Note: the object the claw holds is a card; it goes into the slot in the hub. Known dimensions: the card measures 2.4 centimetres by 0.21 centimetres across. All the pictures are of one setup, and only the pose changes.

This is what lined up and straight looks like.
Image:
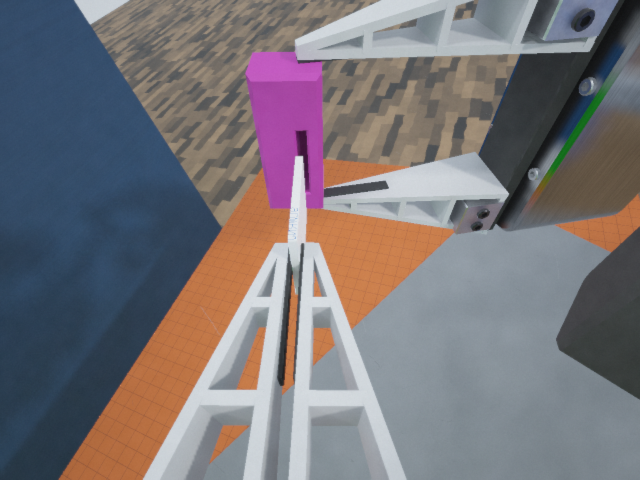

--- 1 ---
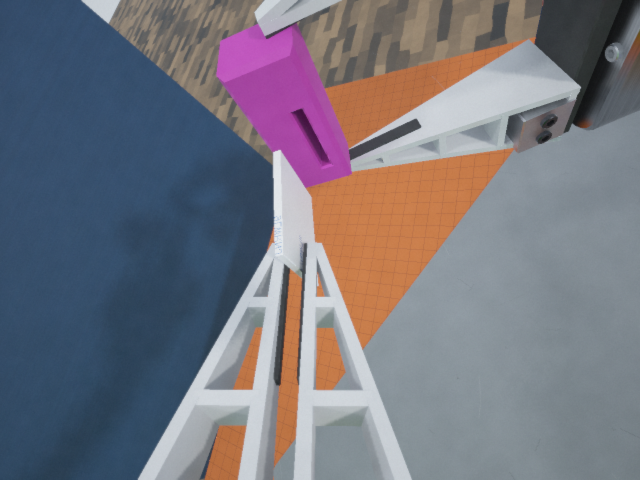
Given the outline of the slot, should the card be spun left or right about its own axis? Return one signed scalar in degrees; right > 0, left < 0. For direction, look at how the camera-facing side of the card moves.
-1
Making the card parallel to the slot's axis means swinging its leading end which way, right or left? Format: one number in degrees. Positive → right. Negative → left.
0
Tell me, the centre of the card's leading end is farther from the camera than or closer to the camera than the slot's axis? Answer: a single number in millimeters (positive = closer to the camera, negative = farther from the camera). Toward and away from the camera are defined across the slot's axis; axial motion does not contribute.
-3.3
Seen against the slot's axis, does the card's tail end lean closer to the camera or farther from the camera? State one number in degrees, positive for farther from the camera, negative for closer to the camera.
0
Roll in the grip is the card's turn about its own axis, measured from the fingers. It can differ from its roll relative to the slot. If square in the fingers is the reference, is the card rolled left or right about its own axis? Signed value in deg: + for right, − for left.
-18
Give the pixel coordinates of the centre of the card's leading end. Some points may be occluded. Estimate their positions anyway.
(294, 176)
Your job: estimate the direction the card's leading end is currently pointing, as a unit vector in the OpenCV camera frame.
[-0.08, -0.88, 0.47]

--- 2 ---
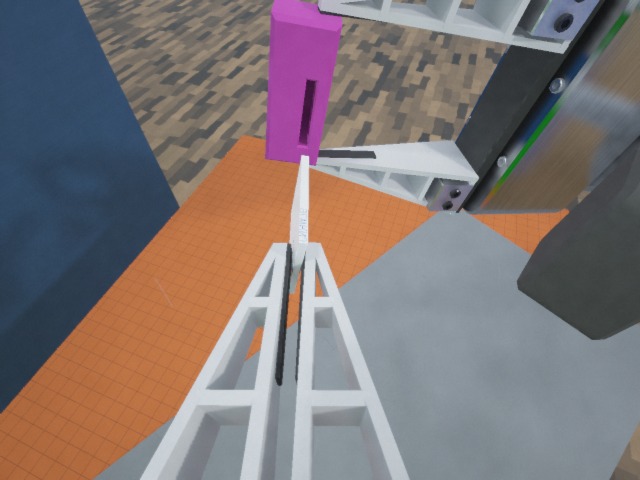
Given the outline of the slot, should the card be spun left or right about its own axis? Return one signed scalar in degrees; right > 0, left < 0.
-2
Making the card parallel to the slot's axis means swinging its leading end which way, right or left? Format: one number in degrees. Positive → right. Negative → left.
1
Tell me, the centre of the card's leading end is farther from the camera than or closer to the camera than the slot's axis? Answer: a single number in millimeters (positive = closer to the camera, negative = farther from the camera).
-6.9
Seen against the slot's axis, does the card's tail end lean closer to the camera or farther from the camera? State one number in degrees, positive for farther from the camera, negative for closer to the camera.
1
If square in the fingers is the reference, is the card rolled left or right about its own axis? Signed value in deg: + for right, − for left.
12
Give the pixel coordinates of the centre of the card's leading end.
(299, 186)
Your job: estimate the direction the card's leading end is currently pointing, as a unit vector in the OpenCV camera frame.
[-0.01, -0.78, 0.62]

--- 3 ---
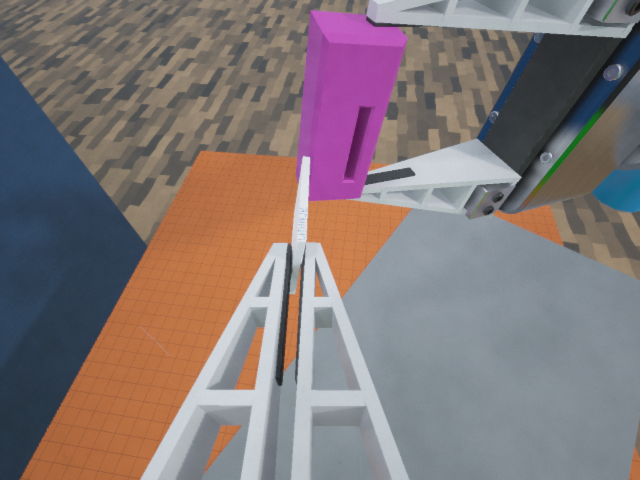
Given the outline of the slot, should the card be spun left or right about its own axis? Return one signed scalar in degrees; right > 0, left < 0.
-2
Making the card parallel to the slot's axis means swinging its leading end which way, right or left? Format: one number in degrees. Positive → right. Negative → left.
-12
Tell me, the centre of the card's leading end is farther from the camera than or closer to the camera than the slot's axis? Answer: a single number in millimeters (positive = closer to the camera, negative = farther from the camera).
-6.3
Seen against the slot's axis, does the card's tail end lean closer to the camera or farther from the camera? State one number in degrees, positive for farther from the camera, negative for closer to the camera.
-5
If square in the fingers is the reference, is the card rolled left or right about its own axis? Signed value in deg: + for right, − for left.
10
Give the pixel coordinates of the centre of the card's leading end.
(301, 187)
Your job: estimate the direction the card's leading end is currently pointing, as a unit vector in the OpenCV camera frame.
[0.01, -0.77, 0.64]

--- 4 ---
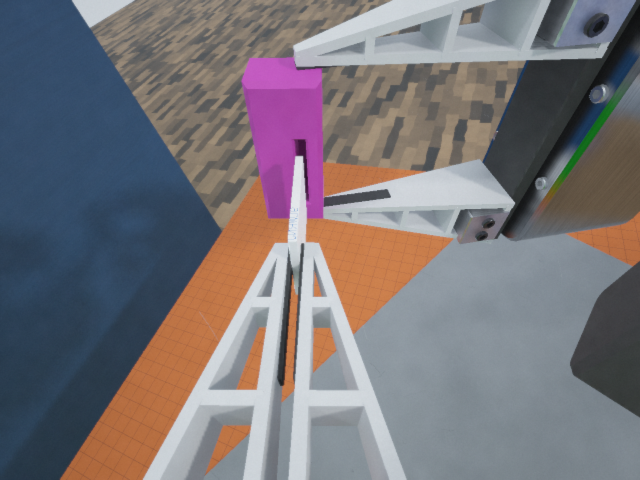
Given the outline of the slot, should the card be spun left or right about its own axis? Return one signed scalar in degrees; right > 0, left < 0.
0
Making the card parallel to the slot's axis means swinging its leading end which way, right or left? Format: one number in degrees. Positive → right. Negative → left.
0
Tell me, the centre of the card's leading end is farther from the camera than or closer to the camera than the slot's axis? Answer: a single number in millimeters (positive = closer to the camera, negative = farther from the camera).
-0.7
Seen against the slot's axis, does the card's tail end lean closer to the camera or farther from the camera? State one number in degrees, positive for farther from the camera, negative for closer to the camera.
0
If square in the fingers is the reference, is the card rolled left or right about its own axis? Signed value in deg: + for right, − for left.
0
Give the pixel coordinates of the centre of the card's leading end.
(301, 187)
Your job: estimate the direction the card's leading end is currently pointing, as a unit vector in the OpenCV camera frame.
[0.01, -0.77, 0.64]

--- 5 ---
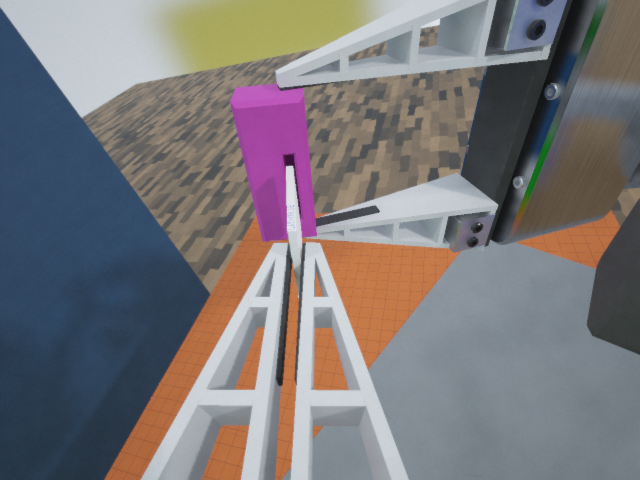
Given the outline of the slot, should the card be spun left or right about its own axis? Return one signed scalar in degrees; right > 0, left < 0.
0
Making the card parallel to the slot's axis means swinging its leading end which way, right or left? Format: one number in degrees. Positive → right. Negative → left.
0
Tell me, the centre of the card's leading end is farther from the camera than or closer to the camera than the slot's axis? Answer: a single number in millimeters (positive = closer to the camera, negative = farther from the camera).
-0.3
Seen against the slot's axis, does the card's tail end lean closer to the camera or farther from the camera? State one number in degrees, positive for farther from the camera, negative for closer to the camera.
0
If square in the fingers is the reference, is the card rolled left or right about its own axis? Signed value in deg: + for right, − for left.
-3
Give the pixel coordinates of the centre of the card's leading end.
(294, 199)
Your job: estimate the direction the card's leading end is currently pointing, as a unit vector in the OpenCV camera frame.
[-0.09, -0.64, 0.77]
